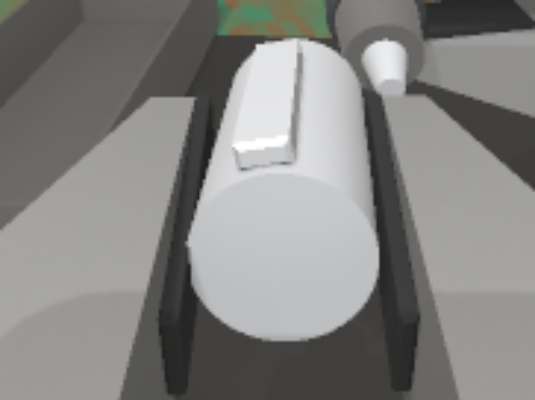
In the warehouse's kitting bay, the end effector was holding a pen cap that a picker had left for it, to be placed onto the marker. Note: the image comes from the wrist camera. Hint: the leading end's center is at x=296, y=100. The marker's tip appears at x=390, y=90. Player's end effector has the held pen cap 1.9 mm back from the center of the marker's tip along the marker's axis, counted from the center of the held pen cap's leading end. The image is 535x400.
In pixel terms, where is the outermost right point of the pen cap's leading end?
x=361, y=94

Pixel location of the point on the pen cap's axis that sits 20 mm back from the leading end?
x=288, y=191

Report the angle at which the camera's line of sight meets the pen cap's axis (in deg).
25

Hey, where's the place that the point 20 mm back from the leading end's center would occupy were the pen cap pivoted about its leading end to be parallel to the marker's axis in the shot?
x=298, y=230

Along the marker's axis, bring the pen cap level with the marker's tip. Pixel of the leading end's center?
x=296, y=90

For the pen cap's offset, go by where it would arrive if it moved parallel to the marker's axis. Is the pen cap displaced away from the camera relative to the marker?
No

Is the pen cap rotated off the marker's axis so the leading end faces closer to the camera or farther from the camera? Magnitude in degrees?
13° farther

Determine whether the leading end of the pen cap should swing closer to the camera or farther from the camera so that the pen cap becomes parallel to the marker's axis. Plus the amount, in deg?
13° closer

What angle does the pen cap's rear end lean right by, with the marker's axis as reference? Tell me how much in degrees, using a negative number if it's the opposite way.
-1

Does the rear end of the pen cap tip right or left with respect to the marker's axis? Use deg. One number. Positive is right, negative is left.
-1

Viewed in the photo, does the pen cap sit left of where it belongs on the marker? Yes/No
Yes

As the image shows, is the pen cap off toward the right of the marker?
No
